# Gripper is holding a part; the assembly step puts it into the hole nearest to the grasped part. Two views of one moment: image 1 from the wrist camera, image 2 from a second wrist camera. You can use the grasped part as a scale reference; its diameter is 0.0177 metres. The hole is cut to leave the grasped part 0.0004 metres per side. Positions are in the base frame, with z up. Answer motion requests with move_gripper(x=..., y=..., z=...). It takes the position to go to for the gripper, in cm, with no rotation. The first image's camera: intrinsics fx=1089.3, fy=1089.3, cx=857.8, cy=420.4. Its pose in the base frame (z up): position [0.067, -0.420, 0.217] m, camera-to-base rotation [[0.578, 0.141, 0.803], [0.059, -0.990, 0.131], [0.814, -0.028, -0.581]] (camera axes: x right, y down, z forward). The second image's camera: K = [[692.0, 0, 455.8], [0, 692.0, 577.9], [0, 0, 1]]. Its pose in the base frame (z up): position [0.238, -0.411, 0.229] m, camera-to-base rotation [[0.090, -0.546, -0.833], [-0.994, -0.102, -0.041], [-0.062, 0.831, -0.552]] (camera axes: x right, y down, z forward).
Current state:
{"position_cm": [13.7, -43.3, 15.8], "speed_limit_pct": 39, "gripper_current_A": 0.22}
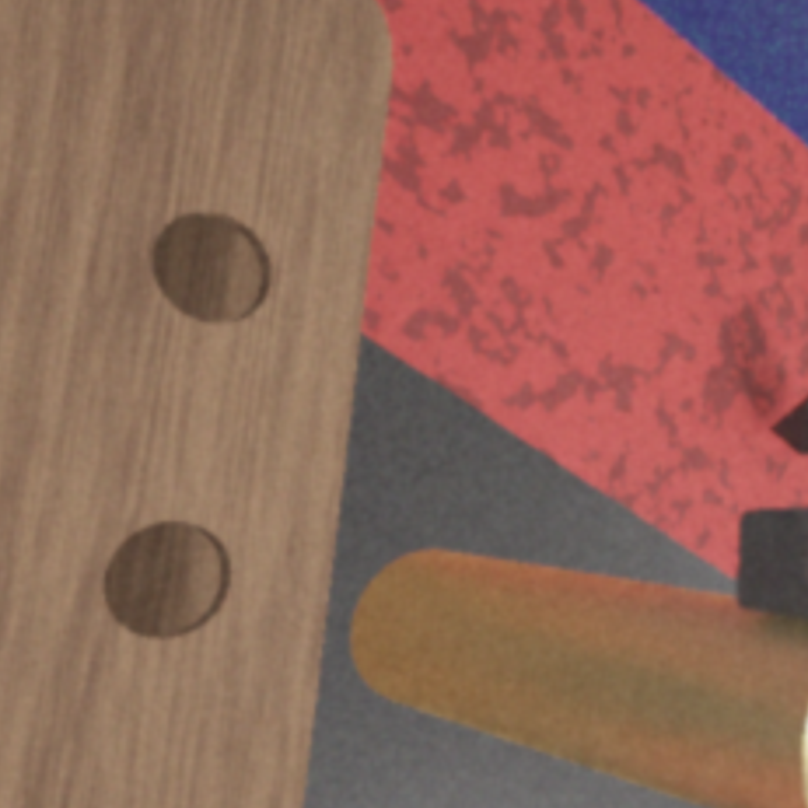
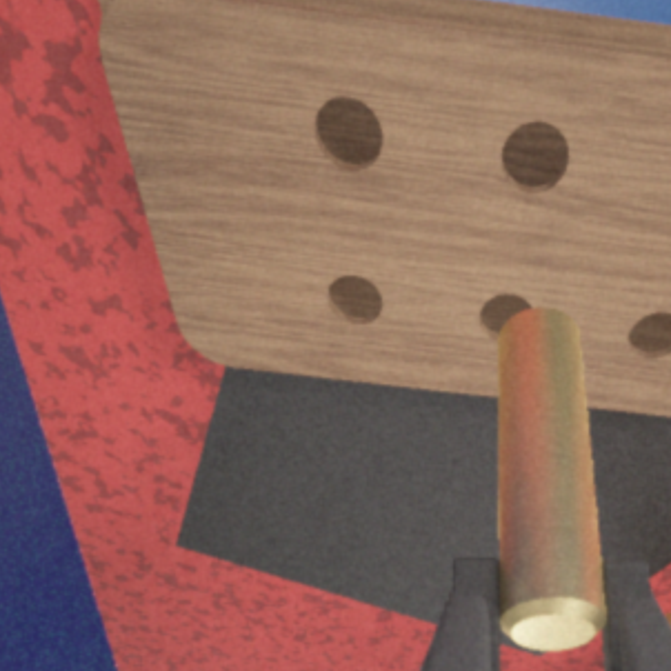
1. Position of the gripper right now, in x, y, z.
[13.7, -43.3, 15.8]
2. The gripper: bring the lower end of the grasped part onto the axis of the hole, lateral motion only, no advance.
move_gripper(x=14.0, y=-43.2, z=15.8)
